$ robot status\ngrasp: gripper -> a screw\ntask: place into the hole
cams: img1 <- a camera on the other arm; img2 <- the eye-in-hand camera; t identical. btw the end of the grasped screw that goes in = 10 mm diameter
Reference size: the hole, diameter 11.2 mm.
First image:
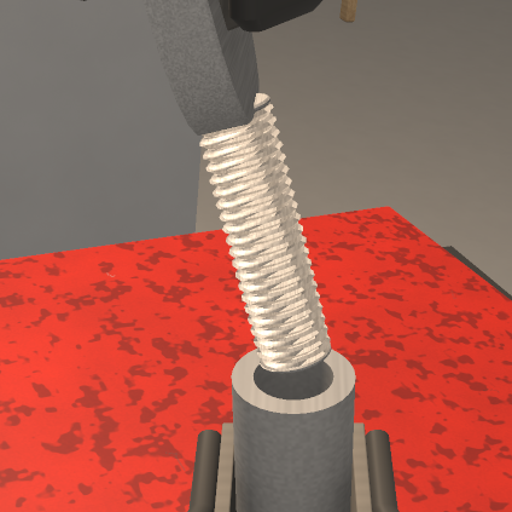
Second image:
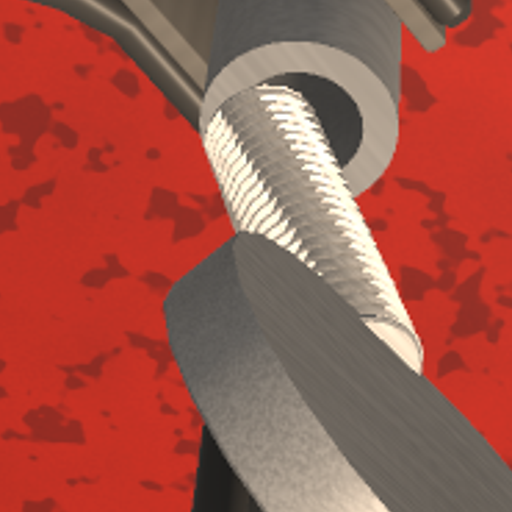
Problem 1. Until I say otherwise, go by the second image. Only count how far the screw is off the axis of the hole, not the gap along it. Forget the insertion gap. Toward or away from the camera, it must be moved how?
Away from the camera
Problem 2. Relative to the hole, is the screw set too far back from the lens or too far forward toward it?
Too far forward toward the lens, 2.8 mm.
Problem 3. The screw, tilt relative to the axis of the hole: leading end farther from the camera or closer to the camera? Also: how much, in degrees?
Farther, 3 deg
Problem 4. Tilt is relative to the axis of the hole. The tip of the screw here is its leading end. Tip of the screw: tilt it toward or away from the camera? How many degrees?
Toward, 3°
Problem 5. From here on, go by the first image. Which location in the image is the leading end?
(296, 356)
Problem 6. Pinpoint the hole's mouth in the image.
(293, 375)
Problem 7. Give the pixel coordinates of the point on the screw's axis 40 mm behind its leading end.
(219, 60)
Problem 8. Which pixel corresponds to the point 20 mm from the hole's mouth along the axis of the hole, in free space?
(293, 248)
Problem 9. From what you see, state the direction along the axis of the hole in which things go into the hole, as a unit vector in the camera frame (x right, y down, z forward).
[0.00, 0.86, 0.51]
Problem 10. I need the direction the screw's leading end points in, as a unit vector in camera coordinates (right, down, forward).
[0.23, 0.90, 0.37]
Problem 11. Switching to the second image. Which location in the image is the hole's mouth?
(299, 127)
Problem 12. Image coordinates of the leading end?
(261, 134)
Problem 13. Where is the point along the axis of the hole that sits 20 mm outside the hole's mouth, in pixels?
(285, 261)
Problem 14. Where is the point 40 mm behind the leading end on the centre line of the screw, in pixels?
(378, 420)
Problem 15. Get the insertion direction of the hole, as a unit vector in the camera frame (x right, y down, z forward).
[0.00, -0.54, 0.84]
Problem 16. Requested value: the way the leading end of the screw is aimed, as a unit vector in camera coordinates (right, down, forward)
[-0.27, -0.50, 0.82]
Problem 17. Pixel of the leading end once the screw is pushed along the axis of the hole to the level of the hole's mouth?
(265, 96)
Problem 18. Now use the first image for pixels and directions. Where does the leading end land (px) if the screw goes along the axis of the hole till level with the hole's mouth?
(296, 393)
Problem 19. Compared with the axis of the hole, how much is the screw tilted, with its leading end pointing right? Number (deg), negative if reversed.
13
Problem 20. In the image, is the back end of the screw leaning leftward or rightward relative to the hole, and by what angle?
Leftward, 13°
